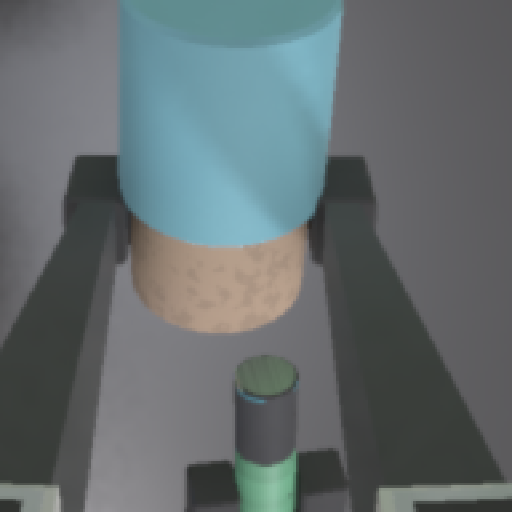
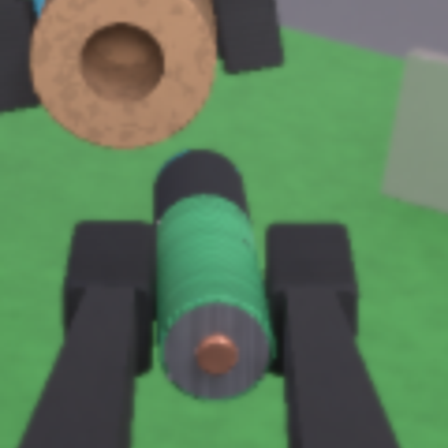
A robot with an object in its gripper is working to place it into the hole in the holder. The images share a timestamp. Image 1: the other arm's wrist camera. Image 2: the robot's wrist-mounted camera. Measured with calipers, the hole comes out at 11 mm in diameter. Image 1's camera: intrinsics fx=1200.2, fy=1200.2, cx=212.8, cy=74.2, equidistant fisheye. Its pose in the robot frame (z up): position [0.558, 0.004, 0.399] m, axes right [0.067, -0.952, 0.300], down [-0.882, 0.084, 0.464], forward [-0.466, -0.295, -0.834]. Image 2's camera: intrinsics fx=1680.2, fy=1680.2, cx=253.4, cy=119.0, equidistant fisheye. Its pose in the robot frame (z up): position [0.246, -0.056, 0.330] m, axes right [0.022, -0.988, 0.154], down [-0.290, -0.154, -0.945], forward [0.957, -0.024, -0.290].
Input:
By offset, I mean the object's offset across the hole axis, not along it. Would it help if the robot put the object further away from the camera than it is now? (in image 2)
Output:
No

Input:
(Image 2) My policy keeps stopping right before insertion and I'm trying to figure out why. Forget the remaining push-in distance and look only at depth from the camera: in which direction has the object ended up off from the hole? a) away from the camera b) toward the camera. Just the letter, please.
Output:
a

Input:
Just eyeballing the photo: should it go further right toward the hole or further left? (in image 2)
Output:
It should go further left.

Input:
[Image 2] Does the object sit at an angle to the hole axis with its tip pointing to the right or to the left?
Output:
Left

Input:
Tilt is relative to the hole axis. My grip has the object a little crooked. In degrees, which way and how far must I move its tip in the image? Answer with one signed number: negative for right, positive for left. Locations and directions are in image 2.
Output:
-2°

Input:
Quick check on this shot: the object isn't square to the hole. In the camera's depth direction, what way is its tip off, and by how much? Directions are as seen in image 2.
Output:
Away from the camera, 5°

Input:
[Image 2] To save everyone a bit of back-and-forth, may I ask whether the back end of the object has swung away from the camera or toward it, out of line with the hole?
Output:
Toward
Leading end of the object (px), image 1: [266, 374]
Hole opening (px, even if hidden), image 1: [216, 275]
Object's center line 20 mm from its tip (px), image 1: [265, 458]
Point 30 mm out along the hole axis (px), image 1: [209, 415]
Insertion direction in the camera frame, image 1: [0.04, -0.84, -0.53]
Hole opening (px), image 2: [122, 63]
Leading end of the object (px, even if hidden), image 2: [198, 191]
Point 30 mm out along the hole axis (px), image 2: [107, 151]
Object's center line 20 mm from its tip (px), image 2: [205, 254]
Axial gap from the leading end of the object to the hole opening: 2.80 cm
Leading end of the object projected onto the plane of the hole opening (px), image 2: [200, 105]
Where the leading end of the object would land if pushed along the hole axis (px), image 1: [278, 244]

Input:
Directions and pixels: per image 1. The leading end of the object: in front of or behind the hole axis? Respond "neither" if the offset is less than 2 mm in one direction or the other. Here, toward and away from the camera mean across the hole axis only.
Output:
Behind
